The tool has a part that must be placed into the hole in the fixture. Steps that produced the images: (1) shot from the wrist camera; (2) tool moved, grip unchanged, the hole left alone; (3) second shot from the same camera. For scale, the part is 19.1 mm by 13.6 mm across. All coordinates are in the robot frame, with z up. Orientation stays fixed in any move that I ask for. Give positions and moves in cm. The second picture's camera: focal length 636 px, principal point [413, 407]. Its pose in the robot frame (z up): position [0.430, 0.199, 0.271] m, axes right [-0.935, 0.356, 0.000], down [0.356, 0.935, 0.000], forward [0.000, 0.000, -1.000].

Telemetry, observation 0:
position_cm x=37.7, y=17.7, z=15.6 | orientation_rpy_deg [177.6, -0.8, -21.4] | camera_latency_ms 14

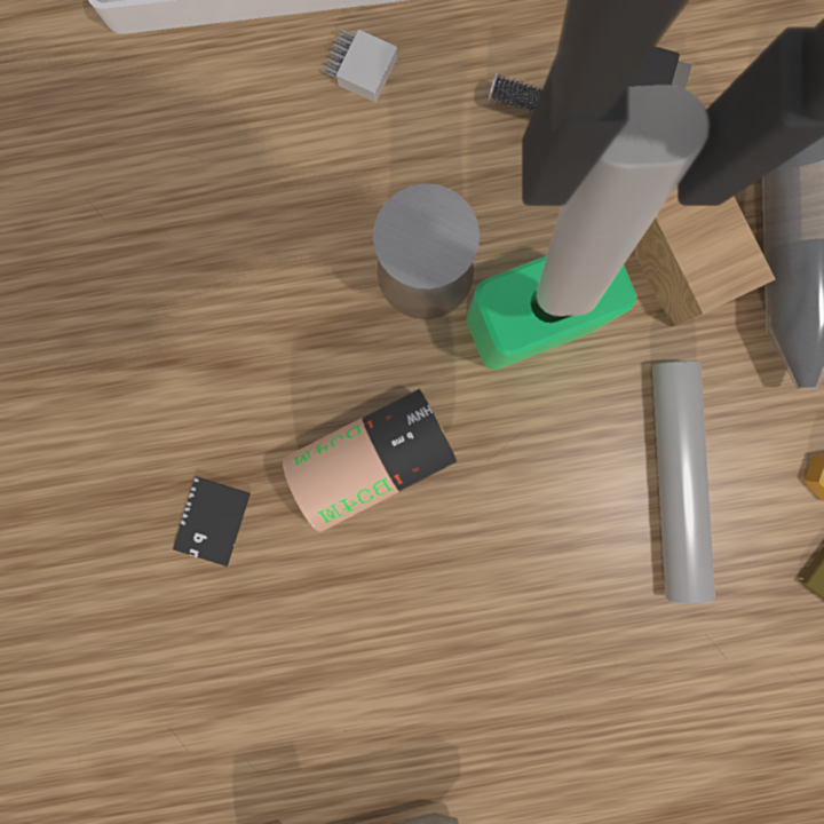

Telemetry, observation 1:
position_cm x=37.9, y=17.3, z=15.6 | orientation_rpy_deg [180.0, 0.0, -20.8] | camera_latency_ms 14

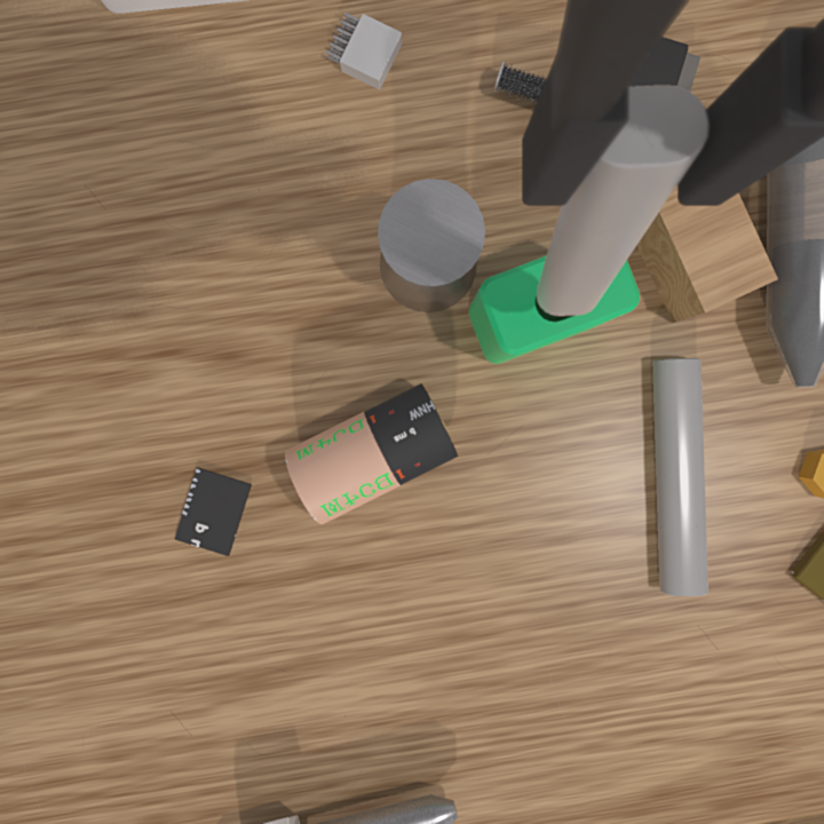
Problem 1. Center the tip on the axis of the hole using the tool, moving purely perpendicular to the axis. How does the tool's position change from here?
x=-0.5, y=-0.1, z=0.0

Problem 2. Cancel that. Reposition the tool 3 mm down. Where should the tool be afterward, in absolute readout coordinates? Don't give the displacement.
x=37.9, y=17.3, z=15.3

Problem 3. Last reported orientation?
[180.0, 0.0, -20.8]

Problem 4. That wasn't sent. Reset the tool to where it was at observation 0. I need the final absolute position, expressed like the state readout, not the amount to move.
x=37.7, y=17.7, z=15.6
